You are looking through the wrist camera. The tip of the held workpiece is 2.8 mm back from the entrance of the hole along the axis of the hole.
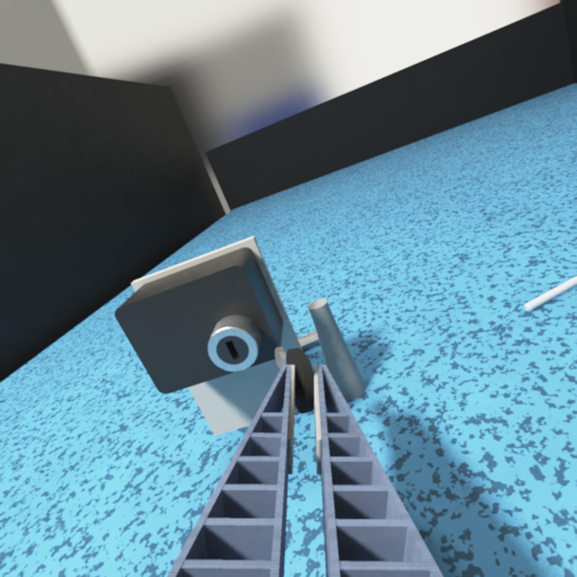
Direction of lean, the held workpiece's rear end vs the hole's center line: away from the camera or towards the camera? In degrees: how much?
towards, 13 degrees
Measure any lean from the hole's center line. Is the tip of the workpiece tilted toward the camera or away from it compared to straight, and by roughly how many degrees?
Away from the camera, 13°
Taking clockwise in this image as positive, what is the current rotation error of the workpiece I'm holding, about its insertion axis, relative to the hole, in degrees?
+20°
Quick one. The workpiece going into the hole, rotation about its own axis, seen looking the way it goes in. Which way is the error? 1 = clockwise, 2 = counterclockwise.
1
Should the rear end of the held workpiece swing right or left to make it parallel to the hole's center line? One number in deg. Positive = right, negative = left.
-17
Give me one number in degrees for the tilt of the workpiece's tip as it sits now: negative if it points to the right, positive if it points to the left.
+17°
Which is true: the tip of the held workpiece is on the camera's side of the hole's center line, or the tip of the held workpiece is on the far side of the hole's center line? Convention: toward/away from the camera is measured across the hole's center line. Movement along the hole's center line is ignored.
camera's side
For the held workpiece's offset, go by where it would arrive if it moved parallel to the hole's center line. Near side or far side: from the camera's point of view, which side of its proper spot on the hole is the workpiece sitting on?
Near side
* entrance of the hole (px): (232, 350)
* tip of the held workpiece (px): (277, 352)
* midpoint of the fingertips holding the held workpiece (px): (304, 379)
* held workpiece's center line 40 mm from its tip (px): (309, 392)
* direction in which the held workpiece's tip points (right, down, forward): [-0.33, -0.19, 0.93]
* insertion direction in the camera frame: [0.02, -0.35, 0.94]
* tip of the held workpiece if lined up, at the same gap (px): (231, 353)
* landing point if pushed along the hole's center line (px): (277, 349)
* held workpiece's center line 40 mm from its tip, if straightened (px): (270, 410)
